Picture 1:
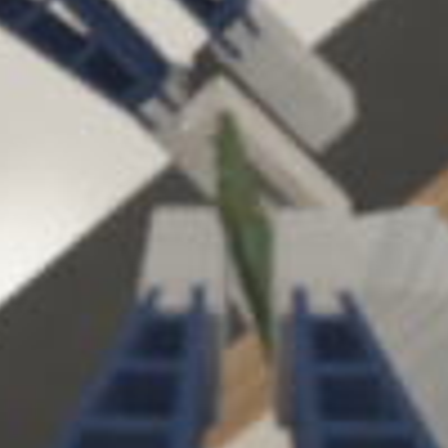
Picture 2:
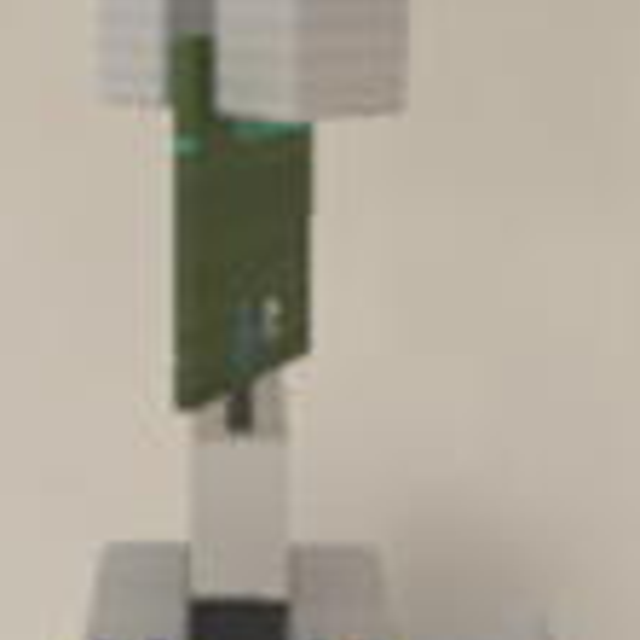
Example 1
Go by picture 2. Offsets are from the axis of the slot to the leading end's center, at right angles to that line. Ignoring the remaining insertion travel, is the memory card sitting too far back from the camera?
No.

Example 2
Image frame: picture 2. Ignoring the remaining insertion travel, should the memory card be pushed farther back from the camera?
Yes.

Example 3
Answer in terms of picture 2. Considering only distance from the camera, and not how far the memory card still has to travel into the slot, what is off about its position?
It is too close to the camera
